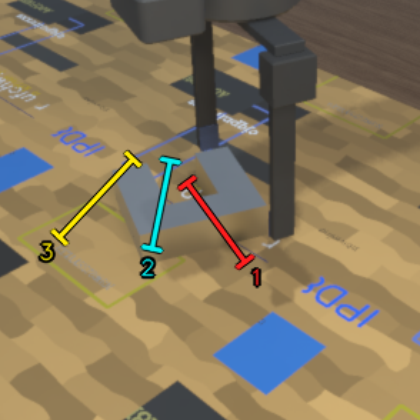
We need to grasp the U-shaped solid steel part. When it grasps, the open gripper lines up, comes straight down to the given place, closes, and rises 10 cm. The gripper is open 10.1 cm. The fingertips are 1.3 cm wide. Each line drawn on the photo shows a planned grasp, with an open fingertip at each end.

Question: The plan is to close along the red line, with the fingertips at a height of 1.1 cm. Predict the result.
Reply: It's held firmly, and lifts cleanly.
